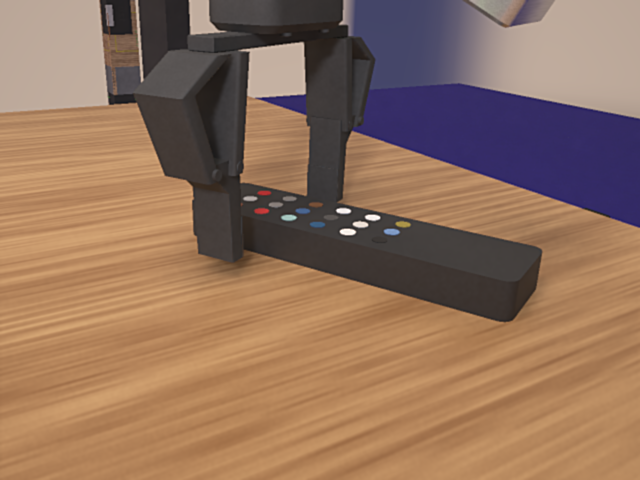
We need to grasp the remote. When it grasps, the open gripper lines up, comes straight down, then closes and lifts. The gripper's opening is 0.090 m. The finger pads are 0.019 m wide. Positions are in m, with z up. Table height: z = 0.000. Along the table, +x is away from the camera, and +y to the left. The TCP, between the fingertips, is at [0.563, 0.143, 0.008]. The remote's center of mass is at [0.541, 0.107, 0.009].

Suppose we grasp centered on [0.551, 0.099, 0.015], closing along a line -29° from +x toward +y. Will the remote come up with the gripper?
Yes
